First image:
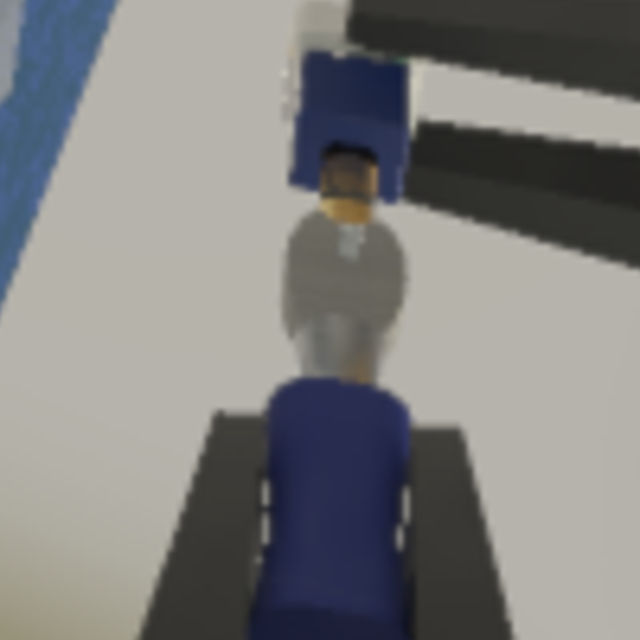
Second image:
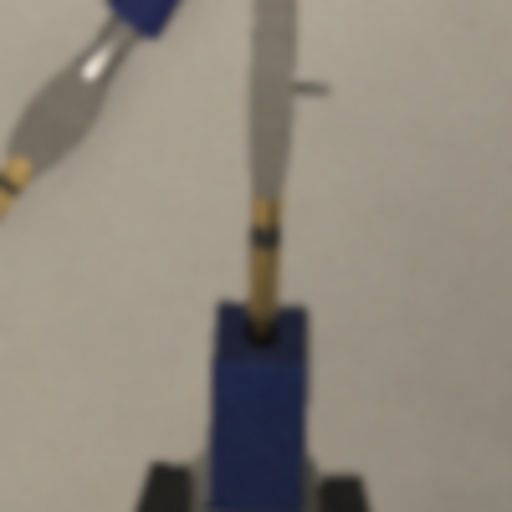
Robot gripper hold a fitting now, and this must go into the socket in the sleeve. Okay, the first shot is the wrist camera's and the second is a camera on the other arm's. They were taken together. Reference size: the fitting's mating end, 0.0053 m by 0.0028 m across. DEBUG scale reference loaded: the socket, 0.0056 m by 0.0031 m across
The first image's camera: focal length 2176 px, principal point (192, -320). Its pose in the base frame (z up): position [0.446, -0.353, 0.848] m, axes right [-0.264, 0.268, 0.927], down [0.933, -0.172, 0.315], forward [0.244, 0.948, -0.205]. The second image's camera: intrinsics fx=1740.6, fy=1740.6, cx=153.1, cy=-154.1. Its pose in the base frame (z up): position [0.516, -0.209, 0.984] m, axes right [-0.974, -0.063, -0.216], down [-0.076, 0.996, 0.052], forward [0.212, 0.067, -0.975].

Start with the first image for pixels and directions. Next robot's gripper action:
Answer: It's lined up and straight, so guide it straight in.

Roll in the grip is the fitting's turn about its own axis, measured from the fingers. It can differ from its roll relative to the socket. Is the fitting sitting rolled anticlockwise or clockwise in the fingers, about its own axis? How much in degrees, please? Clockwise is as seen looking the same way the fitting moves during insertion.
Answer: Unclear from this view: somewhere between 25° clockwise and 3° anticlockwise. A closer look or another angle would help.
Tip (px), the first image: (348, 159)
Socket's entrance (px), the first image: (349, 158)
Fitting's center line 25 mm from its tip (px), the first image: (343, 287)
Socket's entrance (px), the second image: (261, 331)
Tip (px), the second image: (261, 329)
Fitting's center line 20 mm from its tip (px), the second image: (270, 120)
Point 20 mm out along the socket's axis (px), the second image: (270, 122)
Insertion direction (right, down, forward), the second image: [-0.02, 0.97, 0.25]
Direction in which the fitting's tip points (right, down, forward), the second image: [-0.02, 0.97, 0.25]
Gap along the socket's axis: 0 mm
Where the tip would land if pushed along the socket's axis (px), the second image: (261, 331)
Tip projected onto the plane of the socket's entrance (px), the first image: (349, 158)
